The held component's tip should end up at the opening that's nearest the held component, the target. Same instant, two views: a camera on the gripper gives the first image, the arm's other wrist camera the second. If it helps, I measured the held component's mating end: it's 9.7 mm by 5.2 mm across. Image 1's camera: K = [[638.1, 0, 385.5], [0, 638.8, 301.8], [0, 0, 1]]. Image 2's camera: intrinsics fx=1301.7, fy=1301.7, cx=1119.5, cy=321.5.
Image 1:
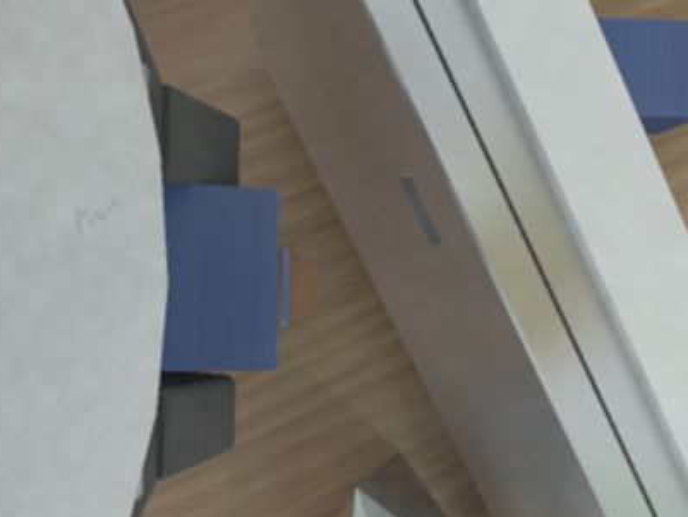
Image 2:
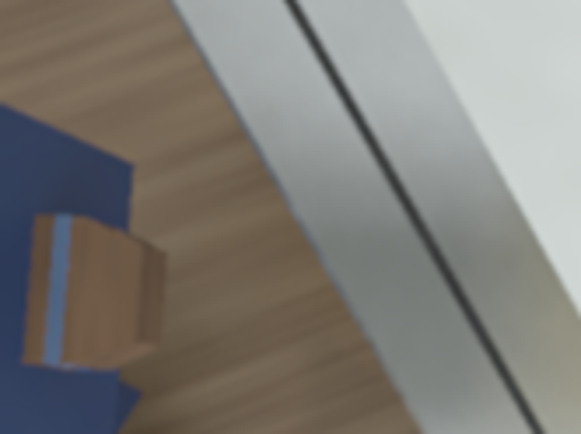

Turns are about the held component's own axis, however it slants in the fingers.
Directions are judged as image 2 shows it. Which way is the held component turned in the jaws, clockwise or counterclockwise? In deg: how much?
Clockwise, 8 deg

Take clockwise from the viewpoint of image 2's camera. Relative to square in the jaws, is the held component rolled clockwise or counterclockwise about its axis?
Clockwise
